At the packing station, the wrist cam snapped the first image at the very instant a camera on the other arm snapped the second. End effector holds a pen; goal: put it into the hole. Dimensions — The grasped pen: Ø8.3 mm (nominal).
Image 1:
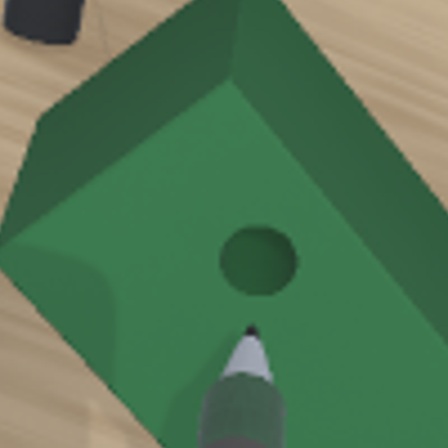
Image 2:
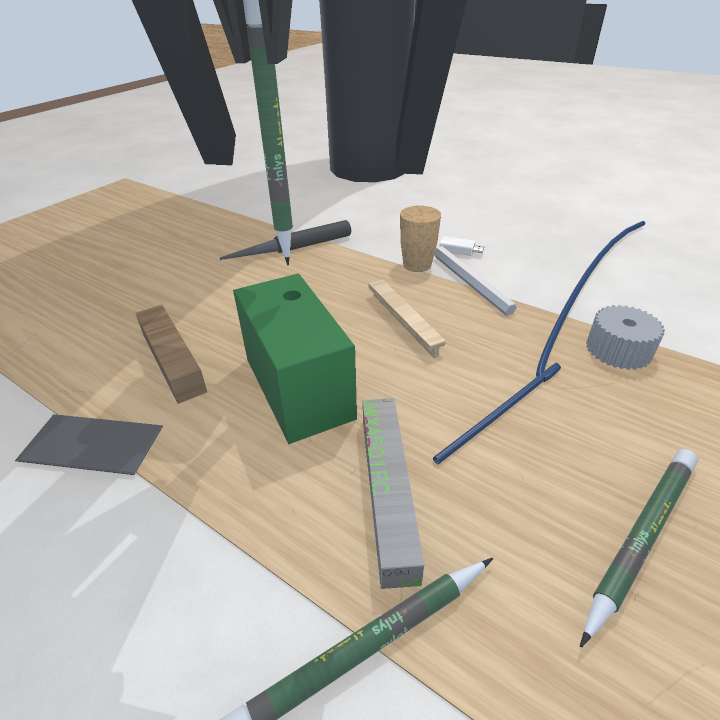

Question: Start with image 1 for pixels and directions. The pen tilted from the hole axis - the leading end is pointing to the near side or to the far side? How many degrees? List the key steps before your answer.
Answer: If it were straight, the pen would be seen about 26° from end-on
It's seen about 26° from end-on
Its tail end leans 26 - 26 = 0°
Answer: 0°
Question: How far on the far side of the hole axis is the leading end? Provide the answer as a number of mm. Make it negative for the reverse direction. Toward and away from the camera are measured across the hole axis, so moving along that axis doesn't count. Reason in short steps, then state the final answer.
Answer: Image 1: leading end at (252, 327), hole at (258, 261)
Image 2: leading end at (288, 265), hole at (291, 295)
Let g be the gap along the axis, d the offset away from image 1's camera, and s the offset to the right in image 1
s ≈ 0.0 mm
In image 1 it looks 7.0 mm out along the axis: 0.41 g + 0.91 d = 7.0
In image 2 it looks 14.0 mm out along the axis: 0.84 g - 0.48 d - 0.24 s = 14.0
Solving: g = 16.7 mm, d = 0.1 mm
Answer: 0.1
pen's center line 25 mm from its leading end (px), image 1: (240, 441)
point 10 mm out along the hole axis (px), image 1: (254, 299)
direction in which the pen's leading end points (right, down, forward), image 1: [0.00, -0.50, 0.87]
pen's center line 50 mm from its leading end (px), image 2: (274, 153)
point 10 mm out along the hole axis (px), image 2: (289, 277)
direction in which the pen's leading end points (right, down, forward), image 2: [0.02, 0.77, 0.64]
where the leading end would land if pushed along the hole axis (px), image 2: (291, 295)
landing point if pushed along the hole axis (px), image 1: (258, 262)
